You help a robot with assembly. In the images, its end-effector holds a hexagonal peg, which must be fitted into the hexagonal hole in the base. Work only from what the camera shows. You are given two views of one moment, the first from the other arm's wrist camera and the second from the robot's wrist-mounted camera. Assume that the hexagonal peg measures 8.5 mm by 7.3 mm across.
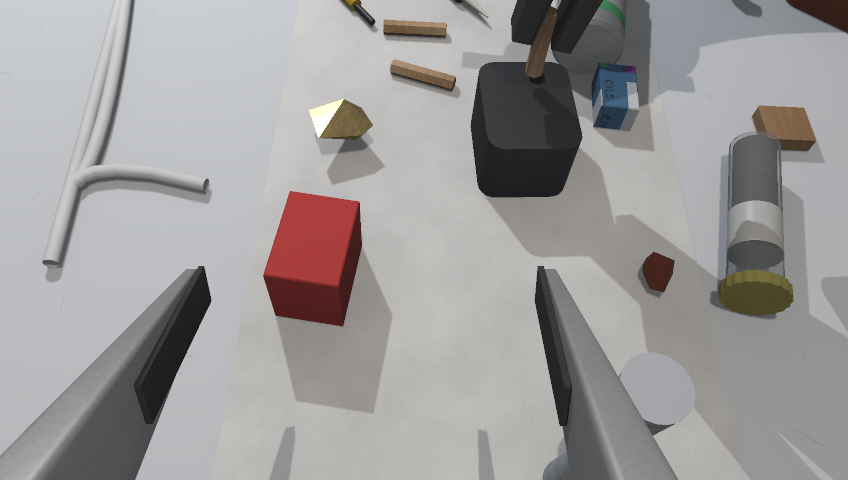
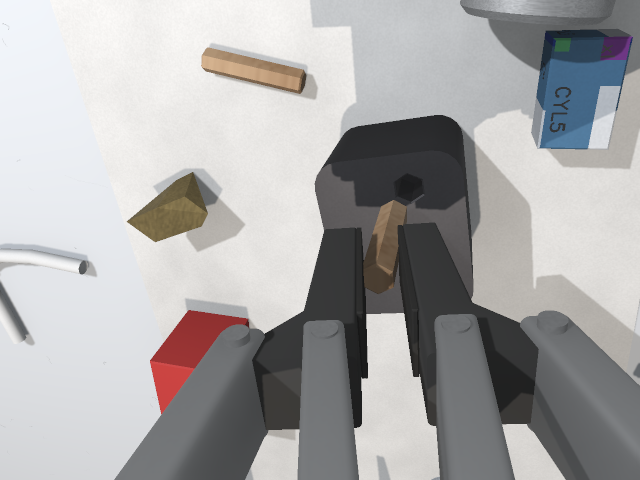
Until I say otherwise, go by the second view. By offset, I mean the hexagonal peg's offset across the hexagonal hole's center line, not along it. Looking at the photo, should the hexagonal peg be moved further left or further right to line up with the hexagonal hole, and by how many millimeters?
Further right, 2.5 mm
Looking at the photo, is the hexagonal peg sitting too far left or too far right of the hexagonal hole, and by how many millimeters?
Too far left, 2.5 mm
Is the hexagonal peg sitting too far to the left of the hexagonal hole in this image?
Yes
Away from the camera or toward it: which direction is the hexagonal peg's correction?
Toward the camera.
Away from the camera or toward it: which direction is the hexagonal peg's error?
Away from the camera.
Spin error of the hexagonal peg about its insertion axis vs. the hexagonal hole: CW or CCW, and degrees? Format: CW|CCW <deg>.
CW 6
